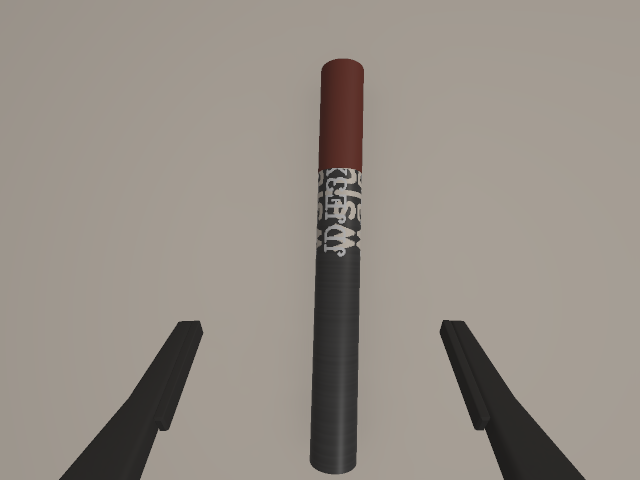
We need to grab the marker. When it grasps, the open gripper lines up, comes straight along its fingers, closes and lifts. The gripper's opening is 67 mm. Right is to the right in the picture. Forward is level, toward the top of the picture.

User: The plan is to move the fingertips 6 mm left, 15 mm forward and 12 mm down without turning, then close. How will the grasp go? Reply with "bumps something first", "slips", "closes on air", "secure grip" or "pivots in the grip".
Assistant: closes on air

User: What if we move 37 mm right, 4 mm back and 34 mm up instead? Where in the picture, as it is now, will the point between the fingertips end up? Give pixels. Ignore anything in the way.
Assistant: (524, 379)

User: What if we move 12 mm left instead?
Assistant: (280, 325)
